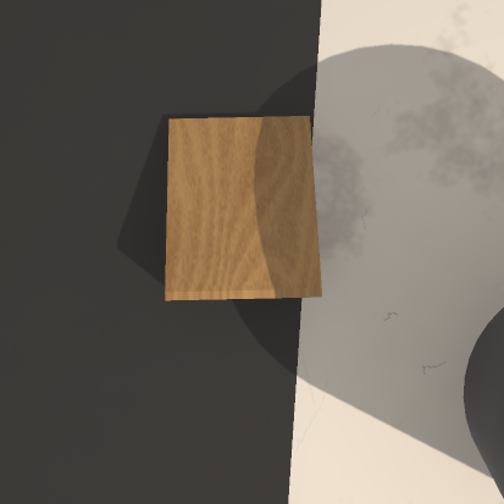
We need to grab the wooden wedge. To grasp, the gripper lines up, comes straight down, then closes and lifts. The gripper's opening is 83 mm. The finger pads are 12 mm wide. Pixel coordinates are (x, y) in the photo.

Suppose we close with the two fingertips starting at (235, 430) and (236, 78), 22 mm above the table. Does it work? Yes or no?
No
